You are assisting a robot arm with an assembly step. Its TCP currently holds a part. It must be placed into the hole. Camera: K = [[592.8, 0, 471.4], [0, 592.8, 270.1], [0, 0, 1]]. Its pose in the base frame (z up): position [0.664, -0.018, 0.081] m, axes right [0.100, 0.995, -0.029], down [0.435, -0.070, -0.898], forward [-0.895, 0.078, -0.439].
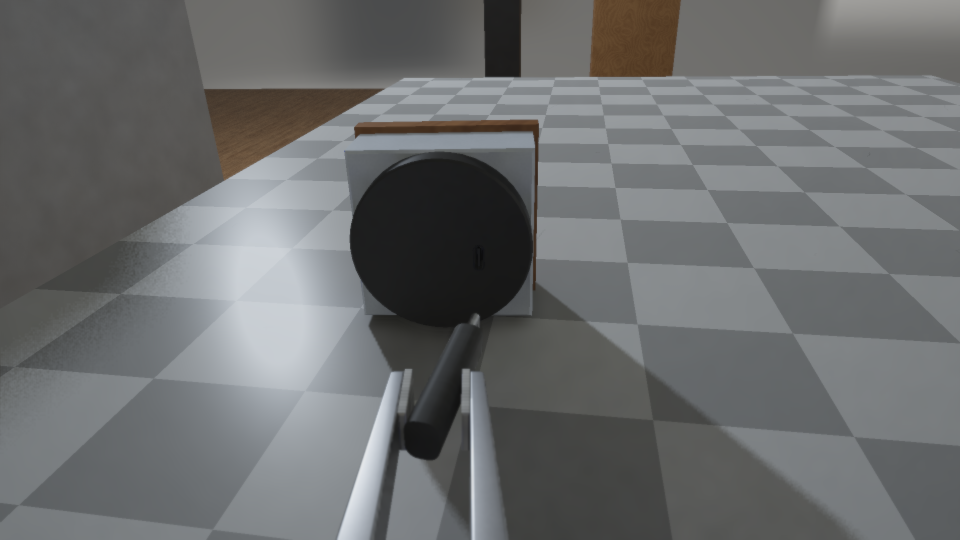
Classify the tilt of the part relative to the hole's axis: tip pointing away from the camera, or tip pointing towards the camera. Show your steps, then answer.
Tip at x=475, y=325
30 mm back along its center line: x=443, y=393
If it were straight, that would be at x=468, y=393
The difference has a component of 4.0 px away from the camera
At about 3.46 px/mm, that's 4.0 / 3.46 = 1.2 mm
Its tail end leans asin(1.2 / 30) = 2° that way, so its tip points towards the camera
So: towards

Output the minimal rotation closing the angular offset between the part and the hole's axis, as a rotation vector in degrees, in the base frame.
[0, -1, 11]

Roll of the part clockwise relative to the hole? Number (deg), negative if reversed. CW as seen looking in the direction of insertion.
2

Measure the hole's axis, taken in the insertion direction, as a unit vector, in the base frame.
[-0.99, 0.16, 0.00]

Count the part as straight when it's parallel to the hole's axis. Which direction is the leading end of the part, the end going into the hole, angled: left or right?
right

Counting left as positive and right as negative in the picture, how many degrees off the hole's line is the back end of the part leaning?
11°

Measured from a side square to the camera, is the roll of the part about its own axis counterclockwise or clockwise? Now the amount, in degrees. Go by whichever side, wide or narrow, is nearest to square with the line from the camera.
counterclockwise, 21 degrees

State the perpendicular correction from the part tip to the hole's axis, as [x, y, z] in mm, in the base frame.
[-0.2, -1.0, 0.4]

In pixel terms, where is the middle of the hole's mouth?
x=478, y=258

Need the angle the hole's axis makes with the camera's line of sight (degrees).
25 degrees

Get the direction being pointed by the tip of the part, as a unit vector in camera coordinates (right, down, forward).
[0.25, -0.45, 0.86]

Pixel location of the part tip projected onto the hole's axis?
x=471, y=324

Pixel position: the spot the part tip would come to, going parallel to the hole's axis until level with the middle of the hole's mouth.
x=481, y=259
